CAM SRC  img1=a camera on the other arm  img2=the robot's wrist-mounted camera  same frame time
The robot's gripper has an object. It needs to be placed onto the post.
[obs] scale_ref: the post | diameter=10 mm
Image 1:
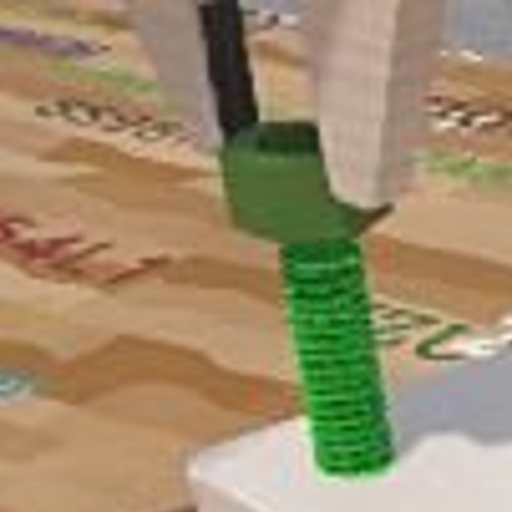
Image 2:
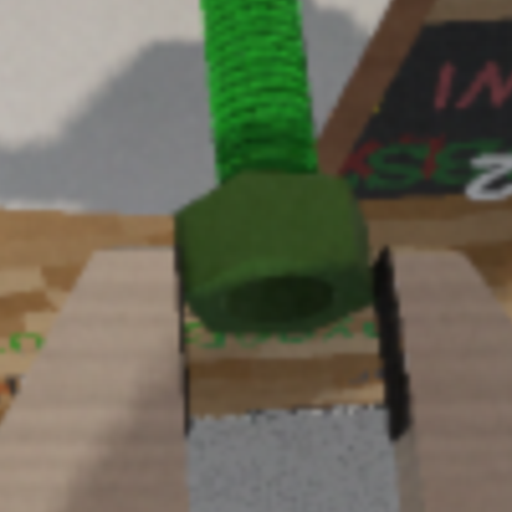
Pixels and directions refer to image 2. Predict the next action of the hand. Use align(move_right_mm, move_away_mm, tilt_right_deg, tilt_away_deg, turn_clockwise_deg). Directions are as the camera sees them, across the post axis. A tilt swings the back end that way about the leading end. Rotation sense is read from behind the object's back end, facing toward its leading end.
align(0.0, 0.1, 0, 0, 0)
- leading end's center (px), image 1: x=313, y=219
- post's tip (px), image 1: x=319, y=249
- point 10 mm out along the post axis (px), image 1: x=303, y=158
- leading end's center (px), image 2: x=271, y=214
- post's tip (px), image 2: x=268, y=182
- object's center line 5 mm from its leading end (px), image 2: x=276, y=264
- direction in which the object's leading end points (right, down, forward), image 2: [0.00, -0.91, 0.41]
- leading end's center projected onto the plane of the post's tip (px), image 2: x=268, y=182
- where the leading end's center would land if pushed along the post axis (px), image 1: x=318, y=249
